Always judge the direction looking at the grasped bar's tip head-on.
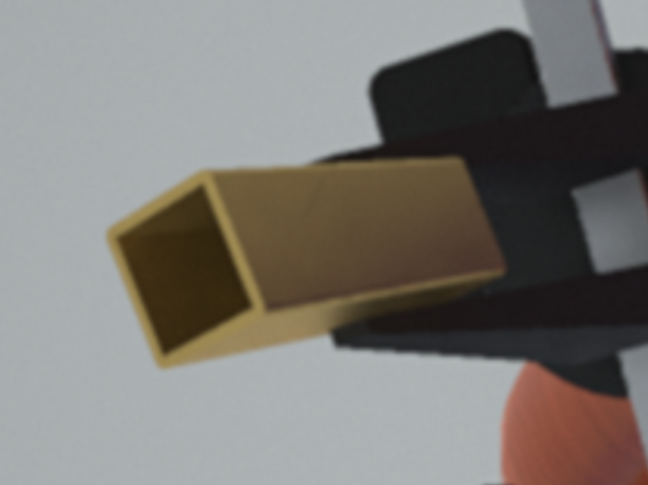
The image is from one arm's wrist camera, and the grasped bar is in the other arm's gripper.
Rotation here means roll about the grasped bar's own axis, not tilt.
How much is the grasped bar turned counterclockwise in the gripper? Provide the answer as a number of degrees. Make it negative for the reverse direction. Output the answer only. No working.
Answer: +8.0

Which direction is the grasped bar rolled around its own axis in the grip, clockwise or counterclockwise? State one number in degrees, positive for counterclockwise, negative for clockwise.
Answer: +8.0
